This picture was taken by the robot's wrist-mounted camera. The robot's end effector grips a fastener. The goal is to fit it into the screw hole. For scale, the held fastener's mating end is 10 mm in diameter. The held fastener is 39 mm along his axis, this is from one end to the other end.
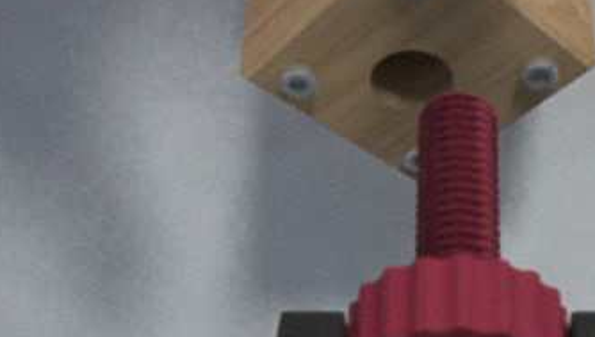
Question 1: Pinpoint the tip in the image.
(457, 117)
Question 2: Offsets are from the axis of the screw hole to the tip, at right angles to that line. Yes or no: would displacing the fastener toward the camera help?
No
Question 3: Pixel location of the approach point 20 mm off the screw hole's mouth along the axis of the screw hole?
(413, 204)
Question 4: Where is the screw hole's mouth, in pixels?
(411, 81)
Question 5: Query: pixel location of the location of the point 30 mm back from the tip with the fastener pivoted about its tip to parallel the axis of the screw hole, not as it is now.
(466, 322)
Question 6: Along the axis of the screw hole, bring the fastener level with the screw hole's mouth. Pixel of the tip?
(455, 72)
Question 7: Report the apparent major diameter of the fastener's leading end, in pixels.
76 px
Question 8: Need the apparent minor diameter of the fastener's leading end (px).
54 px
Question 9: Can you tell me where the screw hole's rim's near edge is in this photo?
(410, 50)
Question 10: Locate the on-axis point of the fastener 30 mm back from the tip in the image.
(457, 320)
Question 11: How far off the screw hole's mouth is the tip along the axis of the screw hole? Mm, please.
7.8 mm
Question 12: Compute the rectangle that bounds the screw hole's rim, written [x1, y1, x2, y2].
[369, 50, 453, 111]
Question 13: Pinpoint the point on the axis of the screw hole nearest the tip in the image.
(412, 127)
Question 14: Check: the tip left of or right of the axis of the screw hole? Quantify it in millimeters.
right, 5.7 mm
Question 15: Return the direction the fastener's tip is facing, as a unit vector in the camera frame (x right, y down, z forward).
[0.00, -0.86, 0.52]
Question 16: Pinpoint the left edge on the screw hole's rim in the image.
(369, 82)
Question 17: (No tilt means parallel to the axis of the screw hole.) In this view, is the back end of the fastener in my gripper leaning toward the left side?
Yes
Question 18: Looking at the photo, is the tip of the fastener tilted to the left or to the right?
To the right.
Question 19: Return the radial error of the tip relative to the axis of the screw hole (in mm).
5.9 mm
